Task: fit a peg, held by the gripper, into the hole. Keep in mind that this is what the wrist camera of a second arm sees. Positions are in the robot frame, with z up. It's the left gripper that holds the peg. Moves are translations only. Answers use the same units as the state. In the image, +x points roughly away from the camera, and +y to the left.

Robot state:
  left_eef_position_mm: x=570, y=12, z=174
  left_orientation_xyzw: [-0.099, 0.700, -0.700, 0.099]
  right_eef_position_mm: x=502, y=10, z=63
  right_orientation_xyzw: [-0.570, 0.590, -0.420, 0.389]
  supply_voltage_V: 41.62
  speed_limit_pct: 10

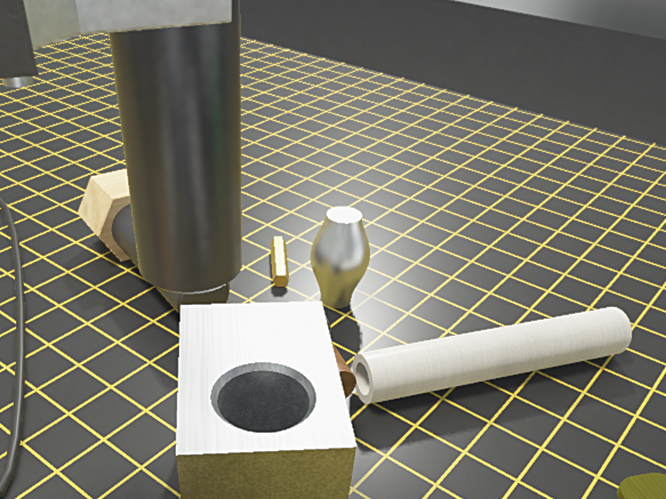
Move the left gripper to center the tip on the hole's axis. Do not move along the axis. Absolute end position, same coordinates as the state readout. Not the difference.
x=563, y=-8, z=174
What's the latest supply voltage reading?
41.62 V
